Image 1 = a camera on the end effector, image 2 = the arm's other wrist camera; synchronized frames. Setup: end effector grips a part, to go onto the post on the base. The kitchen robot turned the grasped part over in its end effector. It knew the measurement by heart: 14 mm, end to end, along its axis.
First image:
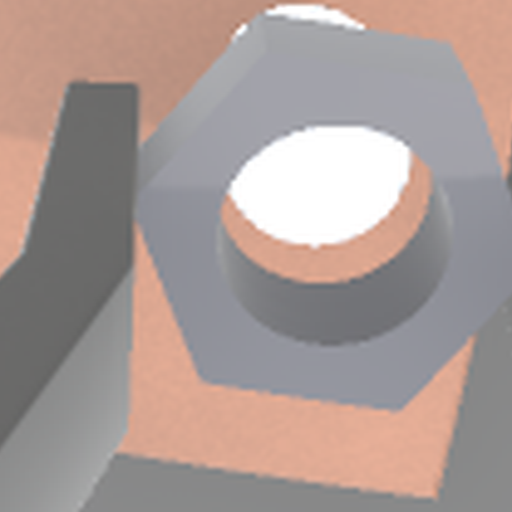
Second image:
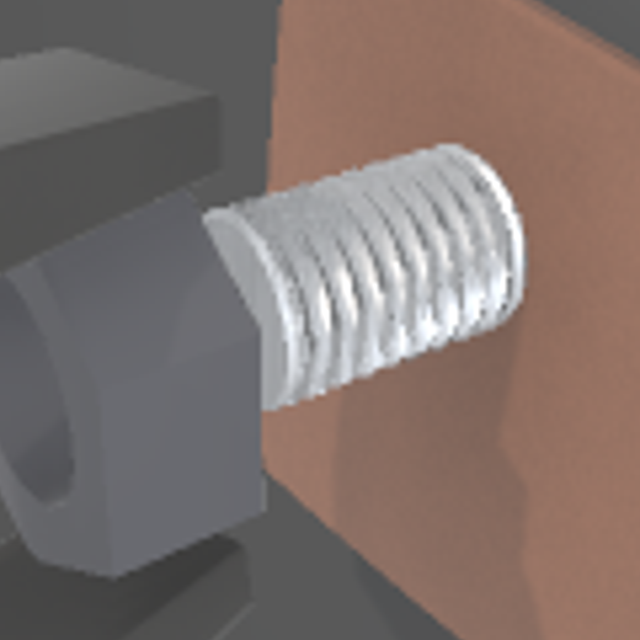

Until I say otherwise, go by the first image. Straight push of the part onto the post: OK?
Yes. It's lined up and straight, so push it straight on.
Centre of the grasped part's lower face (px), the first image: (323, 182)
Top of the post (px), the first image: (317, 158)
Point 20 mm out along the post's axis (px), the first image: (334, 236)
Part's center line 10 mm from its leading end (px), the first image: (331, 222)
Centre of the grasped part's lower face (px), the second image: (169, 335)
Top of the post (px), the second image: (234, 313)
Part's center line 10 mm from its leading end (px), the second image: (57, 373)
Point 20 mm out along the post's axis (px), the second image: (14, 389)
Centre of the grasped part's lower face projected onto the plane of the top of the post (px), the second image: (235, 312)
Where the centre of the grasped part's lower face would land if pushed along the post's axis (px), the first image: (318, 159)
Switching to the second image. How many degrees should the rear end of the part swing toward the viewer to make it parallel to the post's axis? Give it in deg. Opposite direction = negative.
0
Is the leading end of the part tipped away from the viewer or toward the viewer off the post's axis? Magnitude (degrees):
0 degrees
